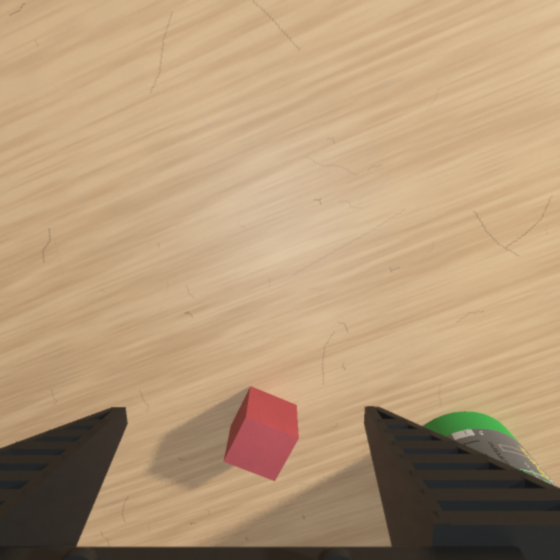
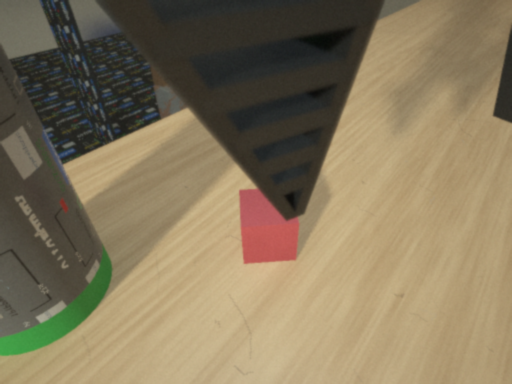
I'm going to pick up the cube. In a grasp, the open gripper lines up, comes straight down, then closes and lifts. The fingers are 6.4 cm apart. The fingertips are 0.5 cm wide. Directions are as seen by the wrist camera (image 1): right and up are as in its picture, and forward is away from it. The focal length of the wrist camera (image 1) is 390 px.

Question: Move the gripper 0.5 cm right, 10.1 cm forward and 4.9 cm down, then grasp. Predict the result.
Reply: It's held firmly, and lifts cleanly.

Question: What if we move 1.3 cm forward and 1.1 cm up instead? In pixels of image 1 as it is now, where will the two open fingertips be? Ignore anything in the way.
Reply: (143, 362) and (355, 362)

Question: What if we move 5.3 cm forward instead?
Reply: (177, 369) and (336, 369)

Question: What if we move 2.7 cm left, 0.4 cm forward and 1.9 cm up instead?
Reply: (35, 342) and (263, 342)

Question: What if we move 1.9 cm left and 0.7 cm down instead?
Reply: (55, 442) and (292, 442)

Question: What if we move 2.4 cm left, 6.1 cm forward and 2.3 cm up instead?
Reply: (126, 312) and (276, 311)
